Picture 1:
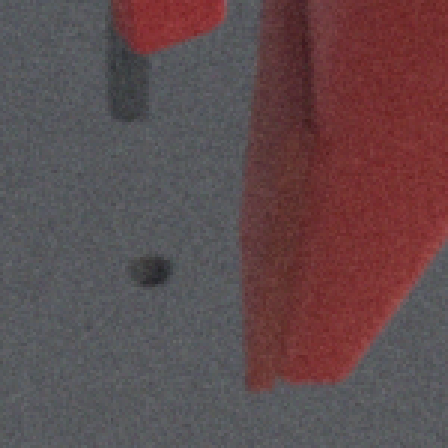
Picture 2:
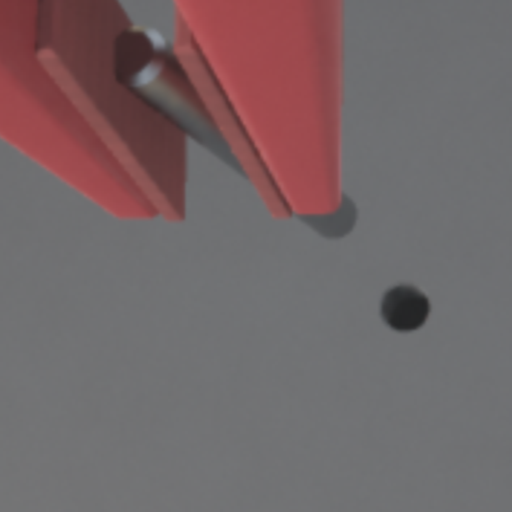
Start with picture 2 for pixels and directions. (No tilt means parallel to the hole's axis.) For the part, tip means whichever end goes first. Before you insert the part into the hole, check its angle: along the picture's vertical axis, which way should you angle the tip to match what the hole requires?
Up
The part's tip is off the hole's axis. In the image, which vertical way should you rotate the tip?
Up
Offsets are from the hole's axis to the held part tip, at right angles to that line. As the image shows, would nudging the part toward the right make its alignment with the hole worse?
No
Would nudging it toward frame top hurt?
Yes
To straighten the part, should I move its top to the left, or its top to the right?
Top to the right
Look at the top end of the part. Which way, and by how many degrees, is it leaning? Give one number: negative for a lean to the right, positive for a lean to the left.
+12°
